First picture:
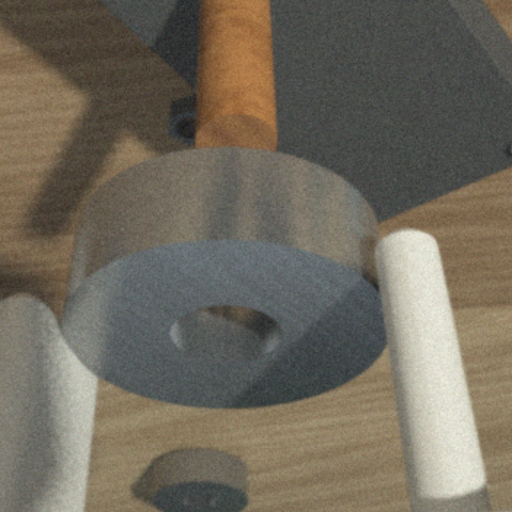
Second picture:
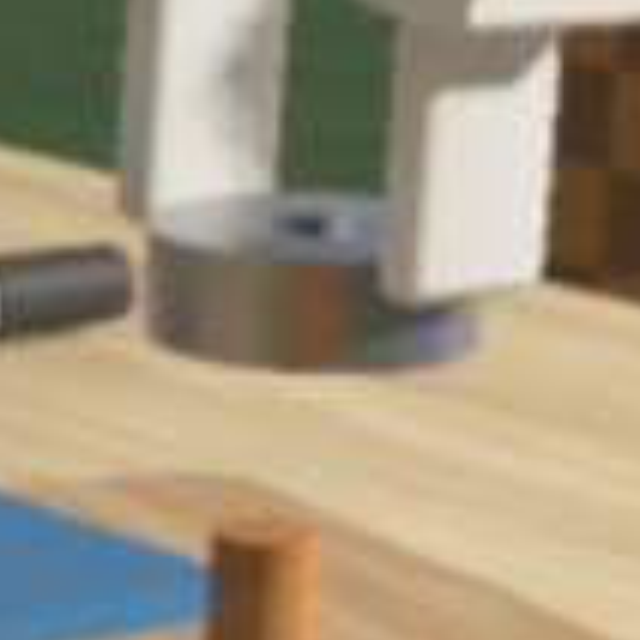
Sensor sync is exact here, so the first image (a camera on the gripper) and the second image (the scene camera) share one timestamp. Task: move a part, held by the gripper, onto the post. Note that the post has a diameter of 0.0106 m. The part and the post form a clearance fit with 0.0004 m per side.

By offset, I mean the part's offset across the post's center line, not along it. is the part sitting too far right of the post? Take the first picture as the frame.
no
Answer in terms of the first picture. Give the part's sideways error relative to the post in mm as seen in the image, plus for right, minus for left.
-1.2 mm
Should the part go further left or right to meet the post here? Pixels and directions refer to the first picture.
right
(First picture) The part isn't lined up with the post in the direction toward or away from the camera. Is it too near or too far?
Too near
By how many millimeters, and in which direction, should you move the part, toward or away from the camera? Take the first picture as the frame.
4.3 mm away from the camera
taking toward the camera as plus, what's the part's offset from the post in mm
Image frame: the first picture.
+4.3 mm
